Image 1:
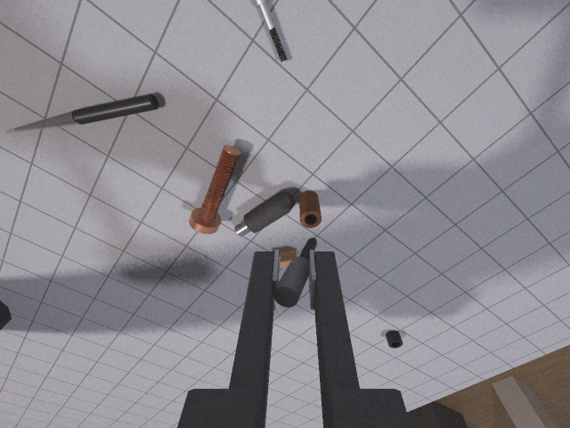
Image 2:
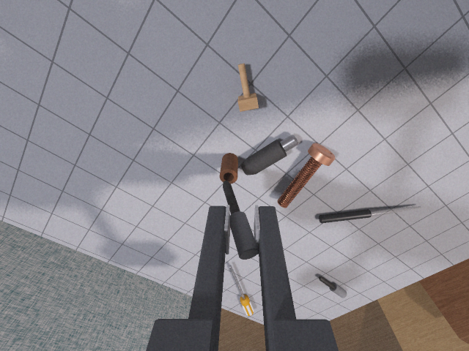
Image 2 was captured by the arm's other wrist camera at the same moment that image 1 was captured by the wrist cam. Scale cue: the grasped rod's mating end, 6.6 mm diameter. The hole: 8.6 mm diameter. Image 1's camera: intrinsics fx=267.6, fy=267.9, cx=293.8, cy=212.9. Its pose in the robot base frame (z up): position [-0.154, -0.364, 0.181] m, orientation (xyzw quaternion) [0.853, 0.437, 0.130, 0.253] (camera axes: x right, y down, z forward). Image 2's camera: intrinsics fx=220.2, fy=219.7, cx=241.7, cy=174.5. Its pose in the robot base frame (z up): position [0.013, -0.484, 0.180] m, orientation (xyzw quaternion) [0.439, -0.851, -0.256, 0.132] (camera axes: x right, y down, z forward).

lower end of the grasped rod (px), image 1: [313, 240]
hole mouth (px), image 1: [310, 219]
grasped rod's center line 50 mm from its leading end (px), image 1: [291, 285]
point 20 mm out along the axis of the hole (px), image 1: [312, 237]
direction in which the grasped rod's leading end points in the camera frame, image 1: [0.28, -0.35, 0.89]
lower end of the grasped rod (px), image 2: [225, 182]
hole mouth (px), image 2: [228, 177]
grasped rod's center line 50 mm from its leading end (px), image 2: [244, 240]
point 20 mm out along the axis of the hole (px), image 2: [227, 191]
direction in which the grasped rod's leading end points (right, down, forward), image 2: [-0.28, -0.68, 0.67]
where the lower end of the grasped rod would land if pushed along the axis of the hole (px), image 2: [226, 171]
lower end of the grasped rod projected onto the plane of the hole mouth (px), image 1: [312, 226]
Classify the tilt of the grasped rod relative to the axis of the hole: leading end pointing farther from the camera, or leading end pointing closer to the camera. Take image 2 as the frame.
closer
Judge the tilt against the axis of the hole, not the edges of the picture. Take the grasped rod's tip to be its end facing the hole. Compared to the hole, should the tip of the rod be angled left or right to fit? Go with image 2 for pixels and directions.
Right.
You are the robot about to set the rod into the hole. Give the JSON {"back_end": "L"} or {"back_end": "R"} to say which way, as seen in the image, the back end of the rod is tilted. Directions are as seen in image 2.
{"back_end": "R"}
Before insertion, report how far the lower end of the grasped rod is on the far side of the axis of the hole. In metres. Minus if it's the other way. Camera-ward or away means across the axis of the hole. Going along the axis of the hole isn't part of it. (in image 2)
-0.0054
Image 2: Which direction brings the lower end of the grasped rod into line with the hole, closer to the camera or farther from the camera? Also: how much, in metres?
farther, 0.0054 m
